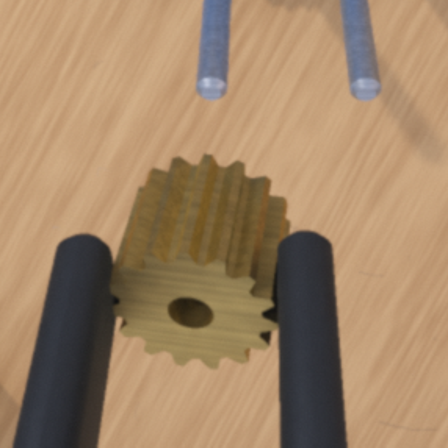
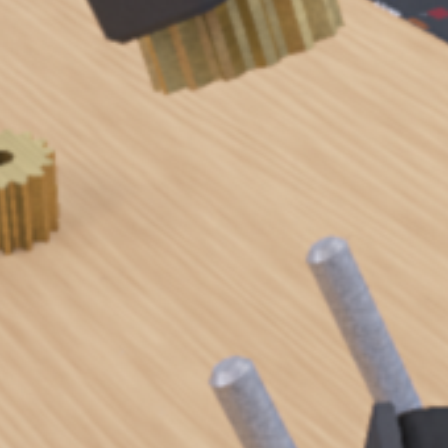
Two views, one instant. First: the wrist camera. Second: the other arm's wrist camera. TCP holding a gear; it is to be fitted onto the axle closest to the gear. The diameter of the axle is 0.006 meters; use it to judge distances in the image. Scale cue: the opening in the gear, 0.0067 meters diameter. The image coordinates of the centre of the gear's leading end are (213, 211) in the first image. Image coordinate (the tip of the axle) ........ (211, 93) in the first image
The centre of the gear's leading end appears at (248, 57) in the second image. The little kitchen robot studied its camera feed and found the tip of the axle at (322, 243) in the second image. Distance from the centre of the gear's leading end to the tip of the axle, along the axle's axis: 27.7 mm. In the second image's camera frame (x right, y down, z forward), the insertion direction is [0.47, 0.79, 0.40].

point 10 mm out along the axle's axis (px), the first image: (208, 135)
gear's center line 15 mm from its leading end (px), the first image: (194, 296)
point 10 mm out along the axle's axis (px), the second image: (292, 179)
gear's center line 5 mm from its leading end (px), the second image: (236, 18)
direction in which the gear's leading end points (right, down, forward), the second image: [0.34, 0.87, 0.36]
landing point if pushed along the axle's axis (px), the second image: (336, 245)
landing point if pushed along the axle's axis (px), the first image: (220, 81)
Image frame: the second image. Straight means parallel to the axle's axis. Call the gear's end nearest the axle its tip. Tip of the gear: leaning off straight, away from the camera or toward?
Toward
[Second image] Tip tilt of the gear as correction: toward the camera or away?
As correction, the tip should be tilted 4° away from the camera.
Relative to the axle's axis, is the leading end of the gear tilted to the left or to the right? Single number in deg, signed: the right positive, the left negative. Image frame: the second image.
-8
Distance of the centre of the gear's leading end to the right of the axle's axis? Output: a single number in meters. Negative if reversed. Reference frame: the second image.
+0.0015
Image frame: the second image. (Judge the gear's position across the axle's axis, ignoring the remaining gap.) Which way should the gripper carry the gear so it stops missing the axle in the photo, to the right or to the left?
It should carry it to the left.
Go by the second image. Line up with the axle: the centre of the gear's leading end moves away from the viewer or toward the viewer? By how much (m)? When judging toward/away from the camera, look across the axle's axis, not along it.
away, 0.0032 m
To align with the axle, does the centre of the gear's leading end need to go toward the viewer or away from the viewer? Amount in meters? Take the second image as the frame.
away, 0.0032 m
